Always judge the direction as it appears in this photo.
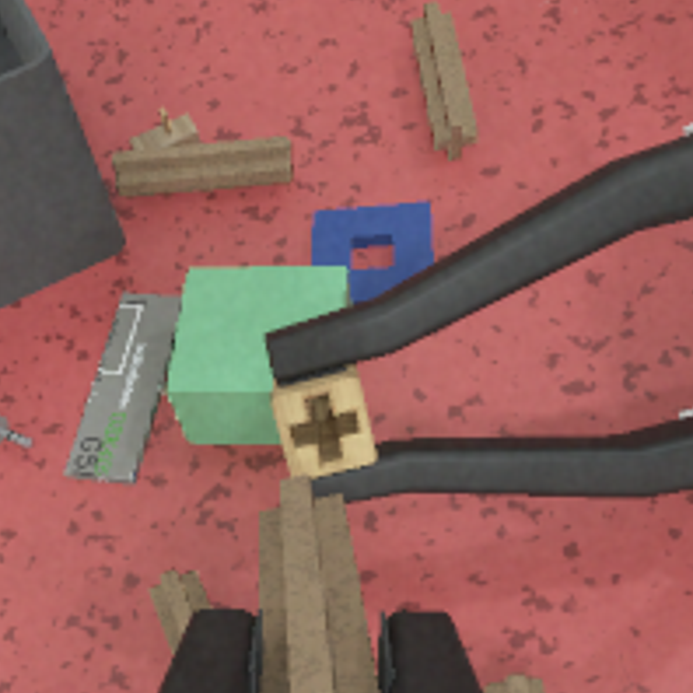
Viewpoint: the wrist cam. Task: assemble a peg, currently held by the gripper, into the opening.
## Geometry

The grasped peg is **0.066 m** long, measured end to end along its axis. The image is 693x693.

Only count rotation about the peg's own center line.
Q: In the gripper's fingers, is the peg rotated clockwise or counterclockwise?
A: counterclockwise
